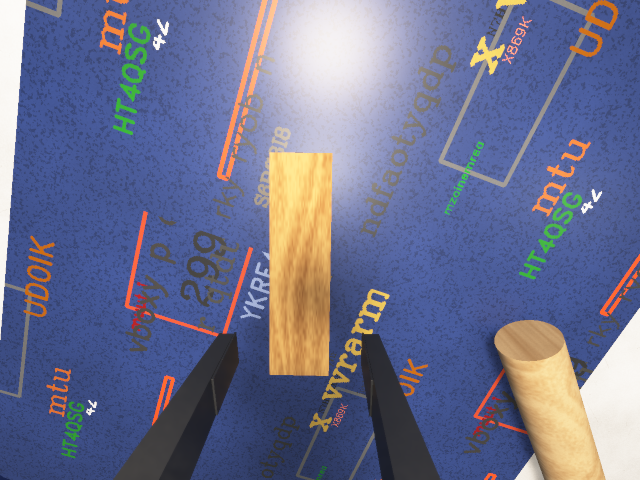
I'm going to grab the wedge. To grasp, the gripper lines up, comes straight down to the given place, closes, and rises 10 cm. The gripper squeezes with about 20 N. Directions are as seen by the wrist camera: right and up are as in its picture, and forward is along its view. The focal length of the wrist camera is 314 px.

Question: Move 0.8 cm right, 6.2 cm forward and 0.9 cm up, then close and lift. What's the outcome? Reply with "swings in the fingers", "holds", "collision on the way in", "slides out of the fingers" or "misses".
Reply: collision on the way in
